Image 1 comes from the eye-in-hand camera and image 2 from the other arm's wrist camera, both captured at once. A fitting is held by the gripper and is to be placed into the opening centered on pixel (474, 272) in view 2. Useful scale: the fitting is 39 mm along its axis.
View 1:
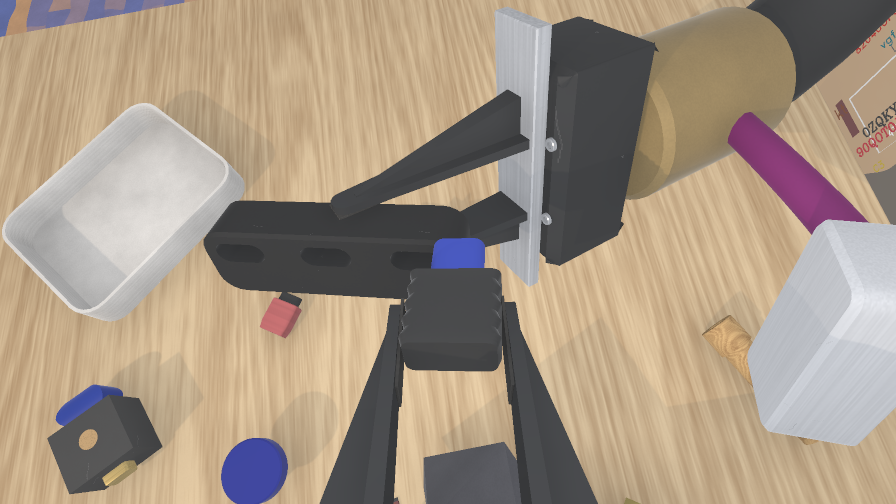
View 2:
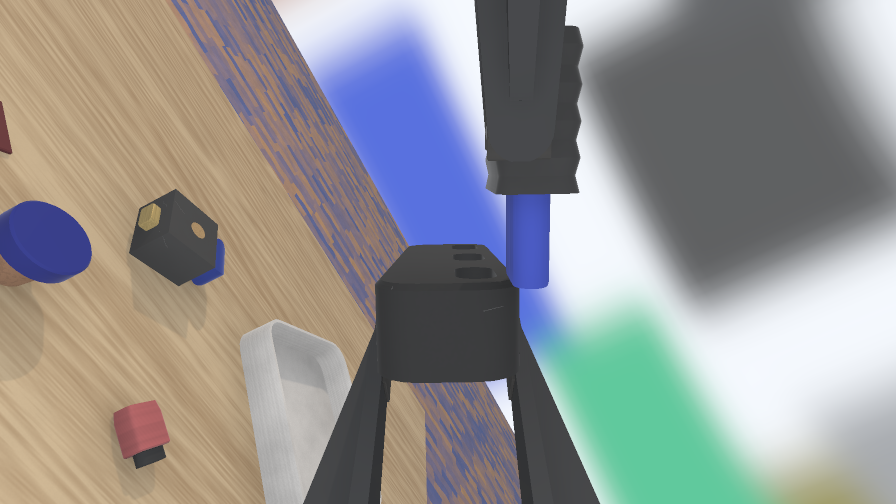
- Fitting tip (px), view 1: (459, 245)
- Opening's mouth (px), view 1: (416, 261)
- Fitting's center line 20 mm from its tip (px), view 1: (455, 297)
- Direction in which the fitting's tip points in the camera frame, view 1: [0.08, -0.69, 0.72]
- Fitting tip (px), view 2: (526, 279)
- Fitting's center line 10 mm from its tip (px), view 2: (526, 222)
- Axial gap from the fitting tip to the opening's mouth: 0.7 mm
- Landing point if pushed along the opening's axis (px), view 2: (526, 282)
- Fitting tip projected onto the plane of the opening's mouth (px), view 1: (459, 243)
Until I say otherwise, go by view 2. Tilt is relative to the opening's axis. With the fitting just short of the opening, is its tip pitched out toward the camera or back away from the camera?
Back away from the camera
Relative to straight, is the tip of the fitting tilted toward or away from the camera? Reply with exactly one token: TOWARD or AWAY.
AWAY
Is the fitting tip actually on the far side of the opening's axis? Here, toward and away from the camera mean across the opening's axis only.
No
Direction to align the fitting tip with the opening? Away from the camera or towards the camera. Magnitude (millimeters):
13.2 mm away
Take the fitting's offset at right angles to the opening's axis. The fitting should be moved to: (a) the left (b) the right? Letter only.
a
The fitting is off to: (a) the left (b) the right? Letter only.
b
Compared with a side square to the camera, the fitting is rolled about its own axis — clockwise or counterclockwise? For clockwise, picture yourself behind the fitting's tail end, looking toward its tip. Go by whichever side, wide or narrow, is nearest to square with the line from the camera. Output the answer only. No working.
Counterclockwise
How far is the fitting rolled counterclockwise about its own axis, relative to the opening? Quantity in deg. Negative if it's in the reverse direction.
0
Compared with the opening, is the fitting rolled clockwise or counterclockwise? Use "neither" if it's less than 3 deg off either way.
neither
